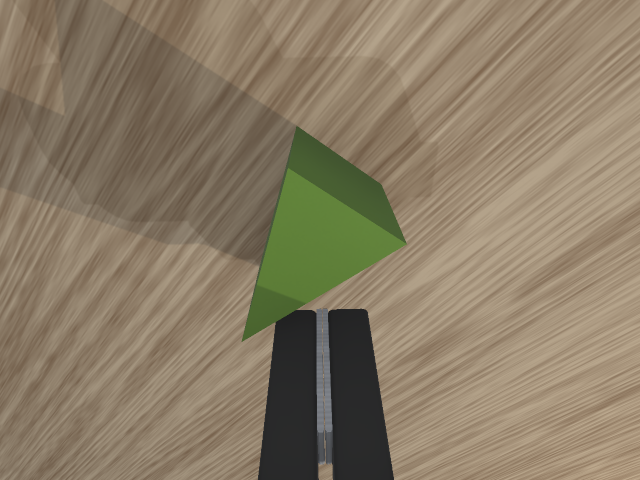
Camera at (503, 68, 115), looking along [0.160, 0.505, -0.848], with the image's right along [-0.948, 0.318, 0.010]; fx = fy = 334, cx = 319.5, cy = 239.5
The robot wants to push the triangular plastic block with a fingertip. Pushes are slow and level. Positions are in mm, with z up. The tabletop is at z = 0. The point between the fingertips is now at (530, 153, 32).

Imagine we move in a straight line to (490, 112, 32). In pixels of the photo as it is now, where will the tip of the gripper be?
(416, 193)

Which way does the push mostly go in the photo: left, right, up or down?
up

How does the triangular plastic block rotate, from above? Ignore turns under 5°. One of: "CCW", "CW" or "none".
CCW

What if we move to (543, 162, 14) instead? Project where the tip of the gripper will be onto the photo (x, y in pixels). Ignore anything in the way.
(299, 317)

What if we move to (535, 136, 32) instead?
(291, 298)
